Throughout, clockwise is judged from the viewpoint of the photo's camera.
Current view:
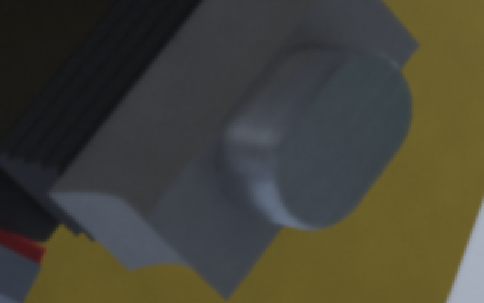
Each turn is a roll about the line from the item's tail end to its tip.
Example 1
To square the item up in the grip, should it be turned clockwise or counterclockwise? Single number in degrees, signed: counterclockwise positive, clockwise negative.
+14
